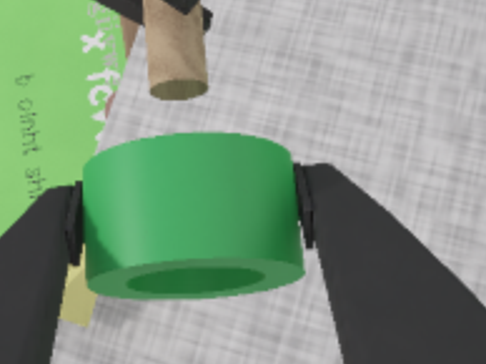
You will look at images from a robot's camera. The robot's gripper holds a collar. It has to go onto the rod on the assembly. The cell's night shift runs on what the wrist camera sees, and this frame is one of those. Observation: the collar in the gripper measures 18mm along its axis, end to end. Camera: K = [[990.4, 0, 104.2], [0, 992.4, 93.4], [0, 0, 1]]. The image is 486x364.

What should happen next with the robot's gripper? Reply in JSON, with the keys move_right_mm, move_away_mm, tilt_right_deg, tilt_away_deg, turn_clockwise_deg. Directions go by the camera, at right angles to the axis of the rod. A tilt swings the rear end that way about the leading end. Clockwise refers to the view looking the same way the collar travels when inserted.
{"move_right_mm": -0.2, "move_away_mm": 2.9, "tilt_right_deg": 0, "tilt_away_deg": 0, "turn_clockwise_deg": 0}
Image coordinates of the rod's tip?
(178, 90)
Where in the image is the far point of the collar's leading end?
(188, 193)
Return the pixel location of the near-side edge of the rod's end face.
(178, 79)
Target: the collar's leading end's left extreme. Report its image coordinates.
(83, 173)
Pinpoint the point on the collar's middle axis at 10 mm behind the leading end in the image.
(191, 230)
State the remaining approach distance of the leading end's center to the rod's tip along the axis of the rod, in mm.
14 mm
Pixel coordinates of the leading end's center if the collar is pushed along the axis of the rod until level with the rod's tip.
(179, 83)
